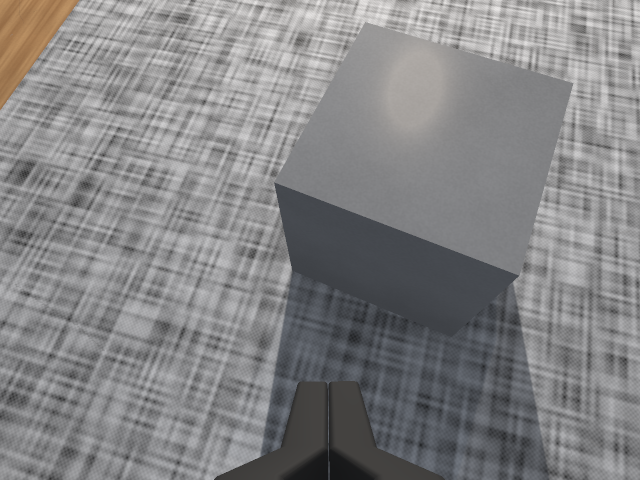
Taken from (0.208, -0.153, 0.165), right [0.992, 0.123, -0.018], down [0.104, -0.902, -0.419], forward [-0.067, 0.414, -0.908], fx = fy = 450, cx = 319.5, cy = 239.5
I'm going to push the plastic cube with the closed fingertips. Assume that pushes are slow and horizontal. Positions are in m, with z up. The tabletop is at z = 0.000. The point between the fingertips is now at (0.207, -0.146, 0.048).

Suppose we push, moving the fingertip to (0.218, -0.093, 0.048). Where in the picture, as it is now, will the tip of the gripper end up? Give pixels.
(386, 224)

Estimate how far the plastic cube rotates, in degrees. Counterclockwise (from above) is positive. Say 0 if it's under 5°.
0

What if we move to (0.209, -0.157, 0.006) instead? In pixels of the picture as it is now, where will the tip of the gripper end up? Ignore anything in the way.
(331, 462)
